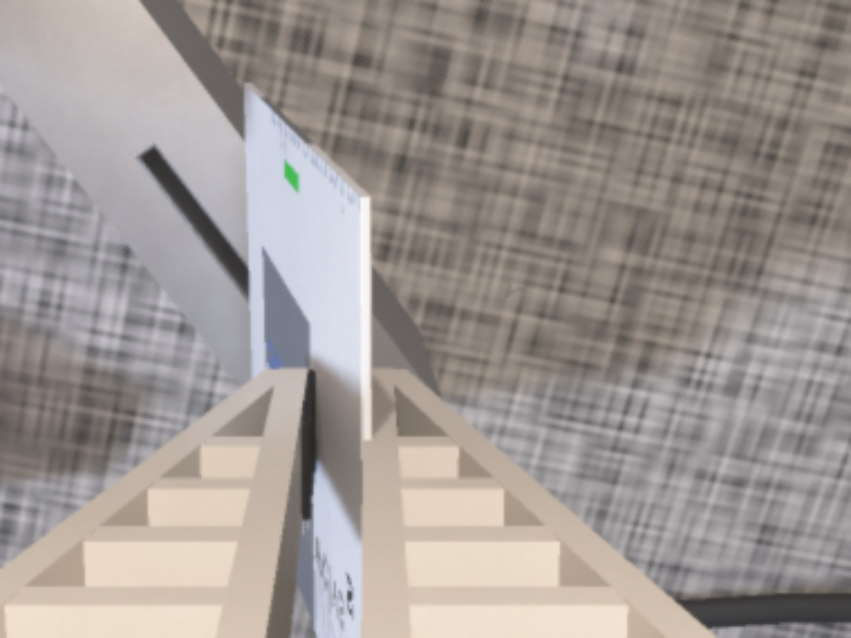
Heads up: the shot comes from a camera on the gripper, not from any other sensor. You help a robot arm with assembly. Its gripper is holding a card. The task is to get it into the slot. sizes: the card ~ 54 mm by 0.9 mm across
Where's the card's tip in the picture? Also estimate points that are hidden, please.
(252, 279)

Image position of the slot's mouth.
(267, 308)

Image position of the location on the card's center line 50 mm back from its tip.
(306, 383)

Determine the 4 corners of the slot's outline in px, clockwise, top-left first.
(139, 158), (154, 147), (386, 447), (371, 457)

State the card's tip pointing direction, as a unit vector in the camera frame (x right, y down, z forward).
[-0.19, -0.30, 0.94]

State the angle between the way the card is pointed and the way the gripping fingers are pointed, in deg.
11°

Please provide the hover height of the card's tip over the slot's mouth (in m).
0.0042 m

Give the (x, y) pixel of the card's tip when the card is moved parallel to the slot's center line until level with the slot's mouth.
(252, 270)

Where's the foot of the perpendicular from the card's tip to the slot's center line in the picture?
(268, 318)

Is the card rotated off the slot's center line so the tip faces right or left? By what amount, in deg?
left, 7°

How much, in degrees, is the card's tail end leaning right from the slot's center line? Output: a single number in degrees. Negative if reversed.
7

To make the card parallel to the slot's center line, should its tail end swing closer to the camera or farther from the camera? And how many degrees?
farther, 4°

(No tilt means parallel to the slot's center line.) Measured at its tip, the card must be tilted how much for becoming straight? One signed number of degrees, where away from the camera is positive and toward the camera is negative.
-4°

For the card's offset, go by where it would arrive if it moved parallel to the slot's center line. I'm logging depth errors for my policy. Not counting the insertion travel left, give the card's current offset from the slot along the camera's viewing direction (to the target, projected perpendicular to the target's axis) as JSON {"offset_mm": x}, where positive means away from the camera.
{"offset_mm": -5.7}

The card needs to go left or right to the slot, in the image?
Right

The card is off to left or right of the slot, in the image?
Left

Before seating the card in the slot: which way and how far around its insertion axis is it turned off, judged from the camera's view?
clockwise 35°

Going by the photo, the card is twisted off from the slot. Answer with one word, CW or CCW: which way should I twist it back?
CCW

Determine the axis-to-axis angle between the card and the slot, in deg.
8°
